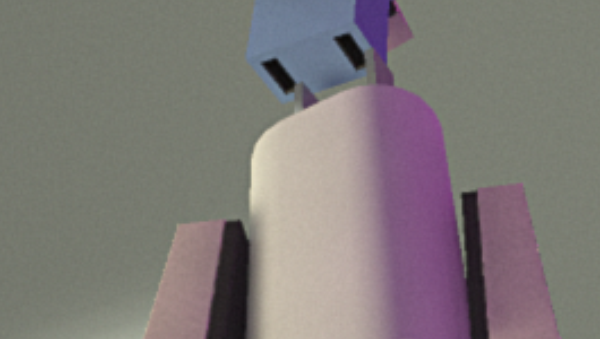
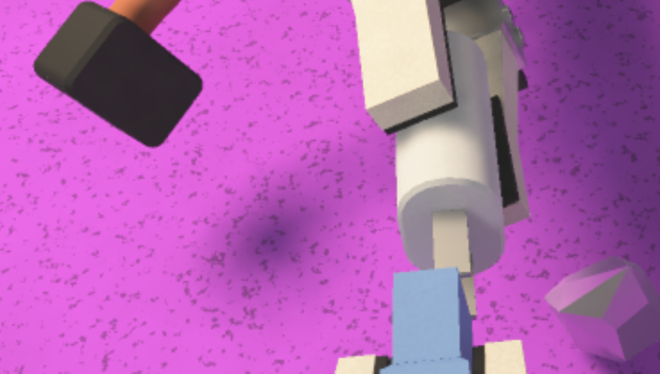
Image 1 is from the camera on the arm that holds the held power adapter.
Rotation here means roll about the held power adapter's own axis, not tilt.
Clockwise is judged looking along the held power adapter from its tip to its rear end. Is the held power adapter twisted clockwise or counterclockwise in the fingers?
Clockwise
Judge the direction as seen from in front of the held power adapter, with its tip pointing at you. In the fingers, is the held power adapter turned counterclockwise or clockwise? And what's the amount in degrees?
Clockwise, 21°
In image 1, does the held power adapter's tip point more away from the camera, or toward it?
Away
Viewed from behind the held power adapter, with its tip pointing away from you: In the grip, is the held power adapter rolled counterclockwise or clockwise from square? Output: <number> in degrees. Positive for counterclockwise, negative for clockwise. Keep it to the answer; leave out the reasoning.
+21
